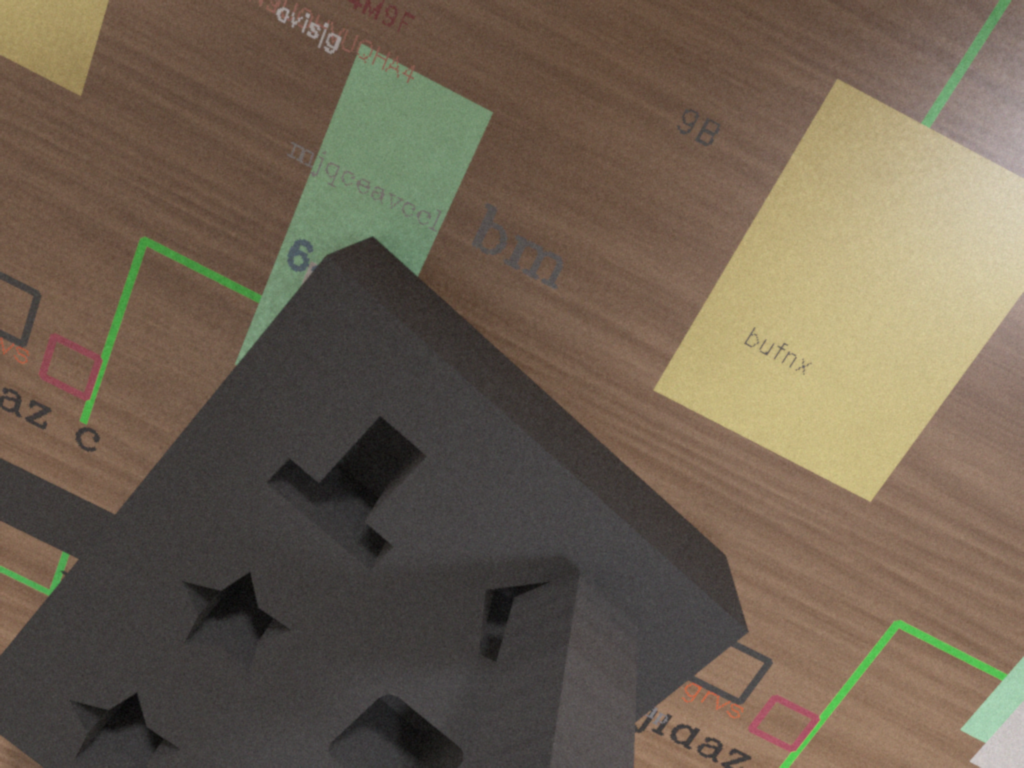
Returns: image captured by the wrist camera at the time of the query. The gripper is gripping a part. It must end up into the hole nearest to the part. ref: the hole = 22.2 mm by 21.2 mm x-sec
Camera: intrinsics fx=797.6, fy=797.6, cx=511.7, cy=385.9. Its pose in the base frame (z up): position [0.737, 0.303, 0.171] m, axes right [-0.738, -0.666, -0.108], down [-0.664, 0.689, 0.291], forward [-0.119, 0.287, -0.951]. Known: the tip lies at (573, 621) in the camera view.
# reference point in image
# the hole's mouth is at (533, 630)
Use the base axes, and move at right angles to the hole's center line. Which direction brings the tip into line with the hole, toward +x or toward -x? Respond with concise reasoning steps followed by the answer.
Move to the right ≈ -7.0 mm, along [-0.79, -0.61, 0.00]
Move further from the camera ≈ 5.5 mm, along [-0.61, 0.79, 0.00]
x: -7.0 × -0.79 + 5.5 × -0.61 = 2.2 mm
Answer: +x
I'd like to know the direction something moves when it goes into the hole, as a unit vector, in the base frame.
[0.00, 0.00, -1.00]
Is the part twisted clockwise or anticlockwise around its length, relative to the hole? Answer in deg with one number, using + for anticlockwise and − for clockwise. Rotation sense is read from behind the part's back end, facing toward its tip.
19
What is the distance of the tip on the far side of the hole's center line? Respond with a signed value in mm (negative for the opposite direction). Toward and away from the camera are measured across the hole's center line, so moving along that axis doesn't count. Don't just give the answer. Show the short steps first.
Tip at (573, 621), hole at (533, 630)
Gap along the axis ≈ 4.0 mm
Pushed straight in, it lands at (574, 609)
Its miss has a component of 26.2 px nearer to the camera
Scale that way ≈ 4.8 px/mm
Offset = 26.2 / 4.8 = 5.5 mm
Answer: -5.5
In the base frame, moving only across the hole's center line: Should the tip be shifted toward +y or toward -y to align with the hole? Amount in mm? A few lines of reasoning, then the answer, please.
Move to the right ≈ -7.0 mm, along [-0.79, -0.61, 0.00]
Move further from the camera ≈ 5.5 mm, along [-0.61, 0.79, 0.00]
y: -7.0 × -0.61 + 5.5 × 0.79 = 8.6 mm
Answer: 8.6 mm +y
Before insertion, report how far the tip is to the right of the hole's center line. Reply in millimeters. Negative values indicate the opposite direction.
7.0
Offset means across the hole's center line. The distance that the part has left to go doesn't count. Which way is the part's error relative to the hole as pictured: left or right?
Right
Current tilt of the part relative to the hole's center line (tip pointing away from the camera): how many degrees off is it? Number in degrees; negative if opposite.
-3
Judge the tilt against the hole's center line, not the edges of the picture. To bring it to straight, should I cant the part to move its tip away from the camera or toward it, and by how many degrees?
Tip away from the camera, 3°
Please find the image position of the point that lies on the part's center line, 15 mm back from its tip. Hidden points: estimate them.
(565, 679)
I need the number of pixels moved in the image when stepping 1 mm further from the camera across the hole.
4.7
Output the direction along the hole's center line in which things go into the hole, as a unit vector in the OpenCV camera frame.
[0.11, -0.29, 0.95]
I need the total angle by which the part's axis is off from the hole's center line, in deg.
4
